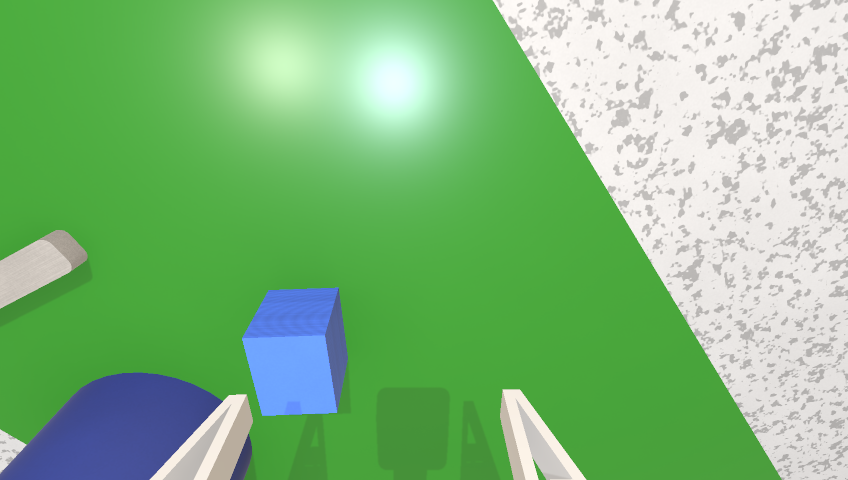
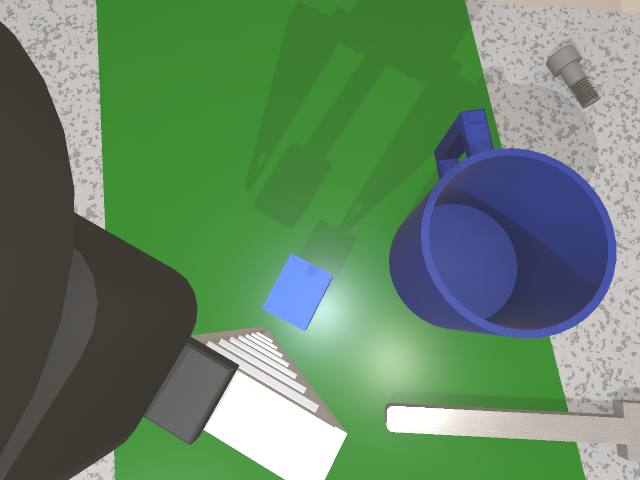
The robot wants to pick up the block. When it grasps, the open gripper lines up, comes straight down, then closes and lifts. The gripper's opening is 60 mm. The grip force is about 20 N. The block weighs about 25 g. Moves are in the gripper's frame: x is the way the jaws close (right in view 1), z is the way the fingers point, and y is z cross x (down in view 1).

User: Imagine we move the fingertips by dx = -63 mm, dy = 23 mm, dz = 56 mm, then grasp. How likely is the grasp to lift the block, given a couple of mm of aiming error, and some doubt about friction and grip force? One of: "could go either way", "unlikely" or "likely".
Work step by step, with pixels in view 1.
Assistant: Open fingertips: [141, 339] and [302, 336]
Their height above the table: 11 mm
Way in: a finger hits the block at [304, 378].
Answer: unlikely
